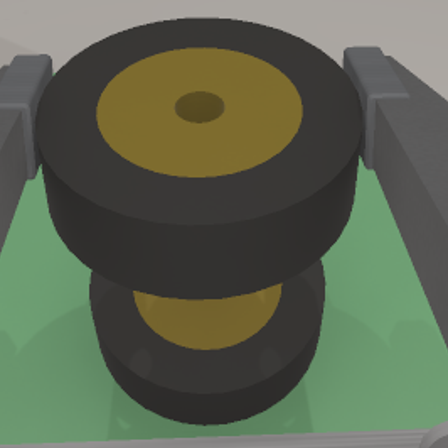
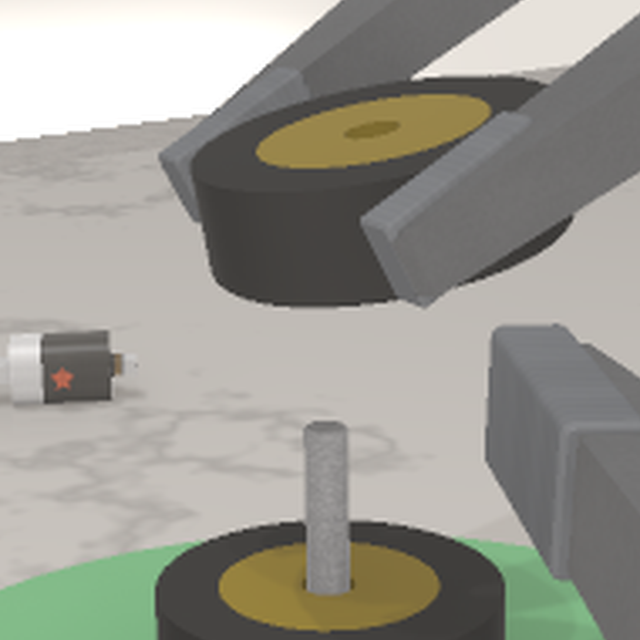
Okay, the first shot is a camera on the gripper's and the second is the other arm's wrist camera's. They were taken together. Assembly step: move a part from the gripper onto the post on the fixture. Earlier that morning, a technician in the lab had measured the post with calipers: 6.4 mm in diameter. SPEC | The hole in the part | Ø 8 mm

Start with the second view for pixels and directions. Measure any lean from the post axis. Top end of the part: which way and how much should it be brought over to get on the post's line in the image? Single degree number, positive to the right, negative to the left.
8.8°
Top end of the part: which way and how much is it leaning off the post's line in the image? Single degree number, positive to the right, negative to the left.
-8.8°
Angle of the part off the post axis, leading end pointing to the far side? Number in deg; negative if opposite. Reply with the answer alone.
4.5
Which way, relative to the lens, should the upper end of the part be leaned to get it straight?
Away from the lens
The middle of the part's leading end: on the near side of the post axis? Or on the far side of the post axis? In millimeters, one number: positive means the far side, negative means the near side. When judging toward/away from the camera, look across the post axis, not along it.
5.6
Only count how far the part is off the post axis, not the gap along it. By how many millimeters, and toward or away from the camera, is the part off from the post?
5.6 mm away from the camera.
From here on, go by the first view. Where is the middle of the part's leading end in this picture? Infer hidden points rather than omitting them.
(201, 182)
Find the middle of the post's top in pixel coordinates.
(204, 215)
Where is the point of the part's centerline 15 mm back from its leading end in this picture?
(199, 113)
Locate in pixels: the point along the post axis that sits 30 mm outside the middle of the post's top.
(200, 116)
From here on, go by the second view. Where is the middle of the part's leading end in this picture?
(391, 241)
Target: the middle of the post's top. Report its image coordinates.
(325, 426)
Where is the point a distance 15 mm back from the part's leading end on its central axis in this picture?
(373, 139)
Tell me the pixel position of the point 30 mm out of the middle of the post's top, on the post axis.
(322, 221)
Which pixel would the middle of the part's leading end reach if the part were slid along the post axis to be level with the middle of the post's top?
(392, 413)
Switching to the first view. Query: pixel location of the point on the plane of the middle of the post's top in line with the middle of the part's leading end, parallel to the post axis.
(205, 263)
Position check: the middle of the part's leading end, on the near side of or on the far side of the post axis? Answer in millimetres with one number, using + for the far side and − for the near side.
-11.1
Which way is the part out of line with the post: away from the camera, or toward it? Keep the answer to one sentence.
It is out of line toward the camera.
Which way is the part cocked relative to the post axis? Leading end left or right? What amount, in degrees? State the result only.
left, 0.8°
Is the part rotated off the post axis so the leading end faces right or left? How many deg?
left, 0.8°
